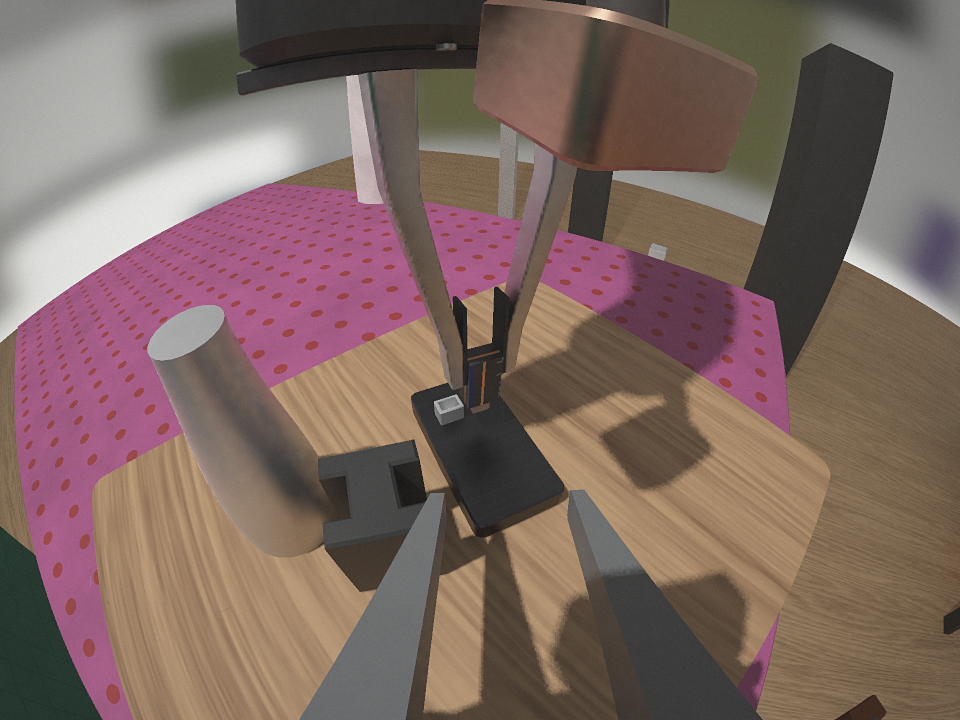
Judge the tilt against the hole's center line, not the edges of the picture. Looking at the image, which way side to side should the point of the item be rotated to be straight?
Right
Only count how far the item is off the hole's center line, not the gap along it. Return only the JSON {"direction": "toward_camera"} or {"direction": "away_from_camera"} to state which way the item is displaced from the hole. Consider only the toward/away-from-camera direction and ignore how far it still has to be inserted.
{"direction": "toward_camera"}
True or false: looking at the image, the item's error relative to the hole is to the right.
True
